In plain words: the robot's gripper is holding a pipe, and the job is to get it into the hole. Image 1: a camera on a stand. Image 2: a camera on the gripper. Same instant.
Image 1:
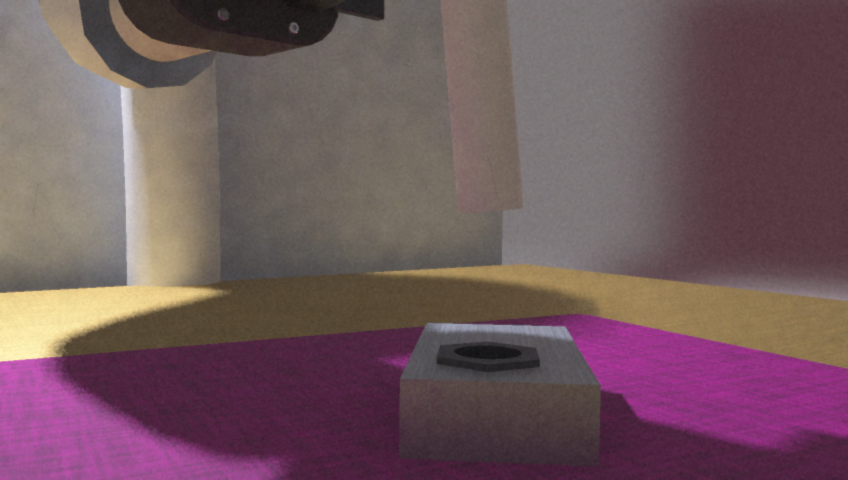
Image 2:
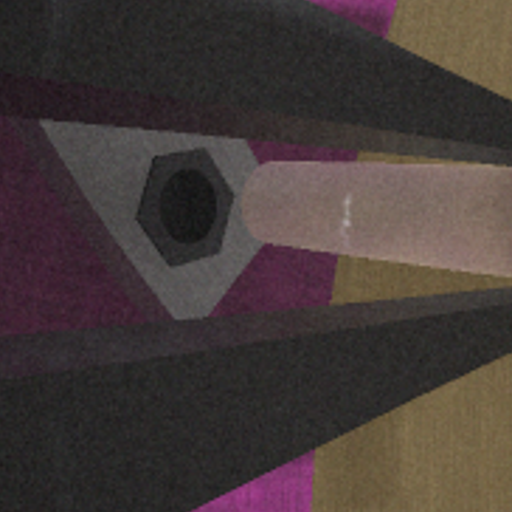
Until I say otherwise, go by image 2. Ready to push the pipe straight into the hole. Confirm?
No. Tilt the pipe's tail end 3° toward the top of the picture and 5° further from the camera, pivoting on its tip. Then guide it straight in.
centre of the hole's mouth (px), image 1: (487, 352)
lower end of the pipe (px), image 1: (490, 210)
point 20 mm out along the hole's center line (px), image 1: (489, 289)
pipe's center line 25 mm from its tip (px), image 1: (484, 131)
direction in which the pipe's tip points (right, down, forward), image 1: [0.09, 1.00, 0.04]
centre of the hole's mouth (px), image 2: (188, 206)
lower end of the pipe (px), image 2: (273, 202)
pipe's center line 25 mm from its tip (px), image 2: (328, 206)
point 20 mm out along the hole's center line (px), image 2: (223, 205)
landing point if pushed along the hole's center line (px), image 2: (188, 205)
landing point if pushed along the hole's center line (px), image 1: (488, 351)
